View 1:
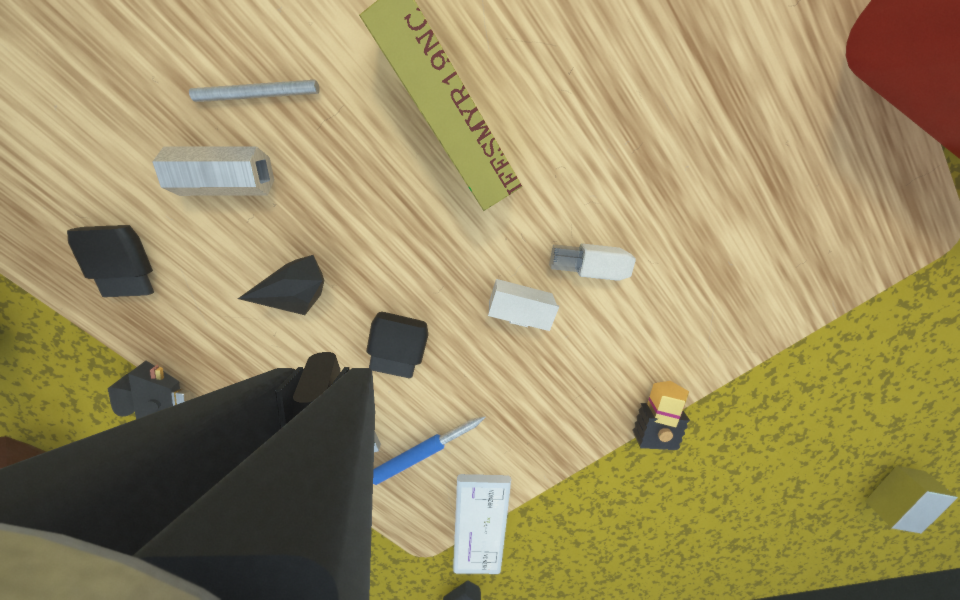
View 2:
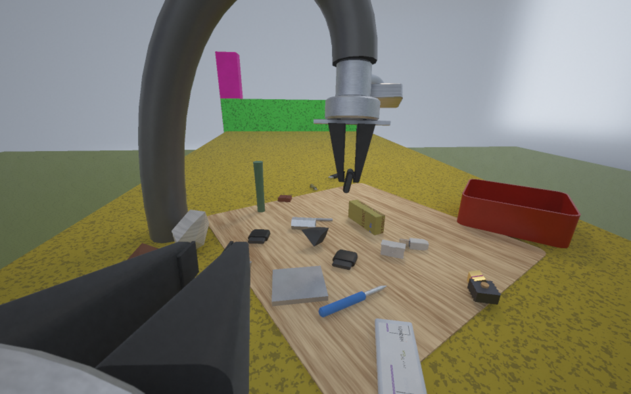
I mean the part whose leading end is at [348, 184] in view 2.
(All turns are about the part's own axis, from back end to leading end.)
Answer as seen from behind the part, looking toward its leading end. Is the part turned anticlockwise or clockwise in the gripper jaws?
anticlockwise

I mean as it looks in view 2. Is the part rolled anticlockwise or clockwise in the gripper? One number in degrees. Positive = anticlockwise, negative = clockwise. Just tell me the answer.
-11.2
